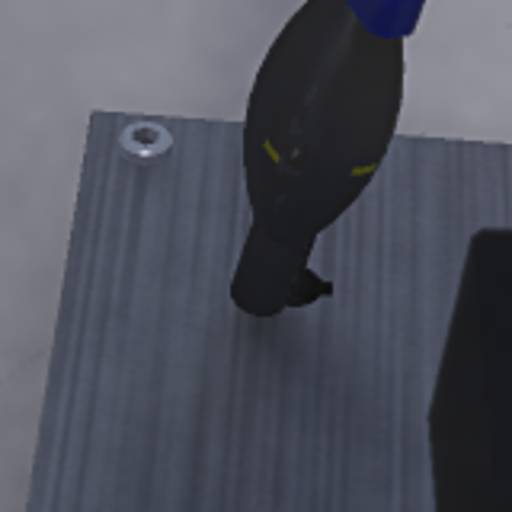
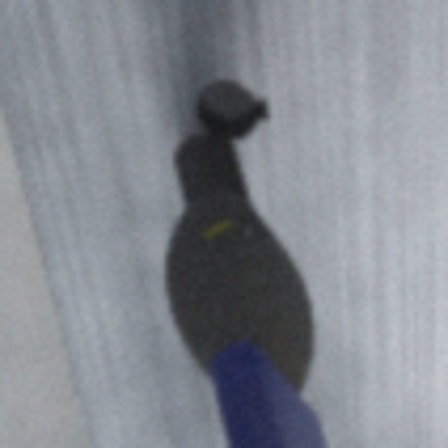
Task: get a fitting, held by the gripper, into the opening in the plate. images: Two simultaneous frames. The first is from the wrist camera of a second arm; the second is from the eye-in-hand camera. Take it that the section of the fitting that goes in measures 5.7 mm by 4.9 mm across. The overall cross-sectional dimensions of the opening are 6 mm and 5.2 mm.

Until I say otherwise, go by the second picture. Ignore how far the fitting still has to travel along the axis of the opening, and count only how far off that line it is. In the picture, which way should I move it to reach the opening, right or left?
right
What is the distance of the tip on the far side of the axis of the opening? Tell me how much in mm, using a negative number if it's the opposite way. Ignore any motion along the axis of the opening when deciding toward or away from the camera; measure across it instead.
3.9
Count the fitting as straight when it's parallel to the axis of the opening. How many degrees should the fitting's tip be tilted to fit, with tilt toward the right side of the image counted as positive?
10°
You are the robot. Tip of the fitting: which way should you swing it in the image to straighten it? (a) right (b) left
a
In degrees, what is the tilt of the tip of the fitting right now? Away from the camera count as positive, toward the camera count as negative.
+2°
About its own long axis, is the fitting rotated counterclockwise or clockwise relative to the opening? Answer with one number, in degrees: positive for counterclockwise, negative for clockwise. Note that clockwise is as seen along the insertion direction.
28
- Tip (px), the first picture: x=257, y=297
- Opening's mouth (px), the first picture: x=291, y=285
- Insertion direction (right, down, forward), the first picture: [-0.02, 0.75, 0.66]
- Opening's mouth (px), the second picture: x=228, y=111
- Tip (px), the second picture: x=200, y=159
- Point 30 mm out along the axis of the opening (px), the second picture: x=219, y=336
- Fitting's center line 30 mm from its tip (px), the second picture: x=261, y=378
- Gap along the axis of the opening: 1.3 mm
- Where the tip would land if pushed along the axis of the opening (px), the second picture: x=201, y=150
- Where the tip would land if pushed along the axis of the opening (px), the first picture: x=256, y=309
